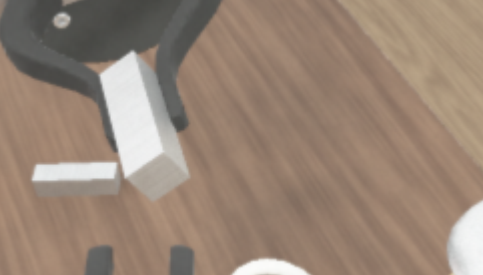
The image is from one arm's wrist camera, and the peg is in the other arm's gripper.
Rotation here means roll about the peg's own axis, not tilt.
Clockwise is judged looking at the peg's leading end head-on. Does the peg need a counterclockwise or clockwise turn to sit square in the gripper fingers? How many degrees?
clockwise, 19°
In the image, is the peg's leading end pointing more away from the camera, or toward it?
toward
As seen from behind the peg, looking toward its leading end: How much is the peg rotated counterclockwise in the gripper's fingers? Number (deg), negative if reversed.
-19
